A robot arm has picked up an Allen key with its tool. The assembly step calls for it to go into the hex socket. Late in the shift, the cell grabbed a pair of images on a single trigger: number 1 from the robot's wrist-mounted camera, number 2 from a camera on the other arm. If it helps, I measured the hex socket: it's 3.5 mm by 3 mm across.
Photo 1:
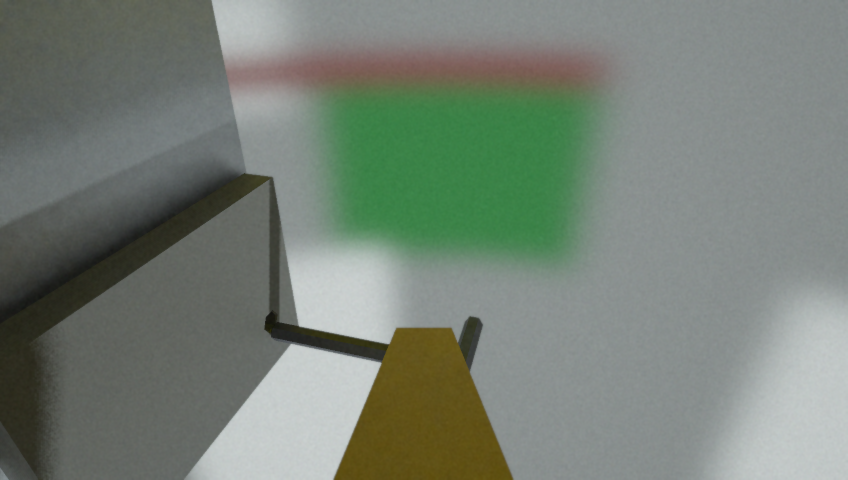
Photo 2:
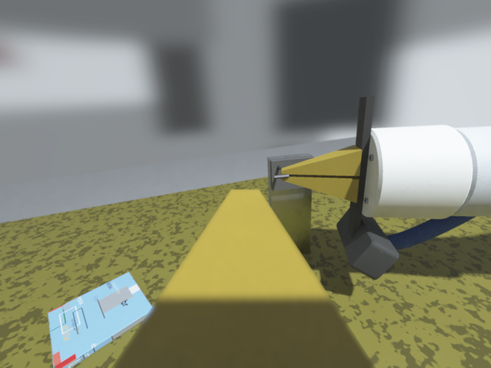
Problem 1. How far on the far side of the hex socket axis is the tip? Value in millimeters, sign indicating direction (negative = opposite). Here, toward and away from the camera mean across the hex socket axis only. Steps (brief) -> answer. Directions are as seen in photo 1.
Photo 1: tip at (275, 331), hex socket at (270, 321)
Photo 2: tip at (278, 166), hex socket at (278, 168)
Let g be the gap along the axis, d the offset away from photo 1's camera, and s the offset downward in photo 1
s ≈ 1.3 mm
In photo 1 it looks 1.1 mm out along the axis: 0.86 g + 0.5 d = 1.1
In photo 2 it looks -1.8 mm out along the axis: 0.36 g - 0.93 d - 0.08 s = -1.8
Solving: g = 0.2 mm, d = 1.9 mm
Final answer: 1.9
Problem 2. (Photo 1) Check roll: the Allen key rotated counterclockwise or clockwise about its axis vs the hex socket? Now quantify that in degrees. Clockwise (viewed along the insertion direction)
0°
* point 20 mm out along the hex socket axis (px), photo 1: (385, 346)
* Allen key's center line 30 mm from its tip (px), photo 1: (450, 366)
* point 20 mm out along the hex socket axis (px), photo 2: (284, 174)
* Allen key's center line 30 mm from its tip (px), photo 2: (286, 175)
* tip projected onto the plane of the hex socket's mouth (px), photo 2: (278, 166)
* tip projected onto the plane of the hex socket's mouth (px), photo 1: (274, 330)
